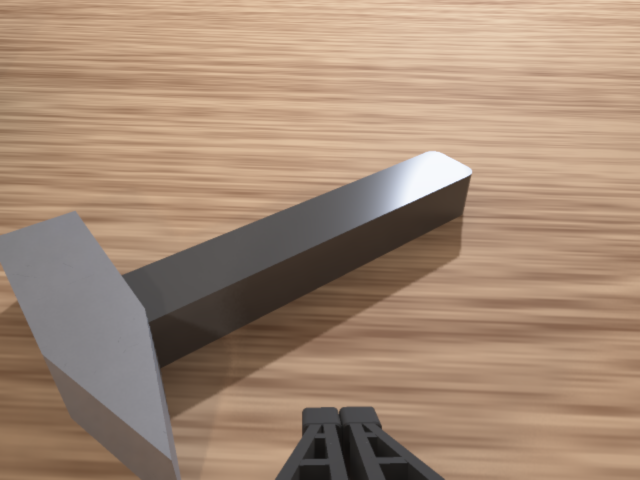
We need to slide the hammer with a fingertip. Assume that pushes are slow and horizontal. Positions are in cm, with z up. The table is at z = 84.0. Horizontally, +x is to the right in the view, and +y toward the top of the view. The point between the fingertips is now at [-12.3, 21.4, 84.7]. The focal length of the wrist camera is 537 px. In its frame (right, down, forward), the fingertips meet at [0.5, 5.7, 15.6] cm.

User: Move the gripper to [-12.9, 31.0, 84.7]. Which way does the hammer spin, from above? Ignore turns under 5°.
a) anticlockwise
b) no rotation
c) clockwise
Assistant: a

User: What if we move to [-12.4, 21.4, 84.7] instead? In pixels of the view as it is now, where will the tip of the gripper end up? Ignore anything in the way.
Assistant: [334, 435]

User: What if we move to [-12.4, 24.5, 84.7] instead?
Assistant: [334, 353]

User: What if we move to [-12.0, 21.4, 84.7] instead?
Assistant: [348, 435]

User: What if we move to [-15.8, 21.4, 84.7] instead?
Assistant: [220, 434]

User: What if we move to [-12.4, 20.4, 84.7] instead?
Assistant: [338, 467]
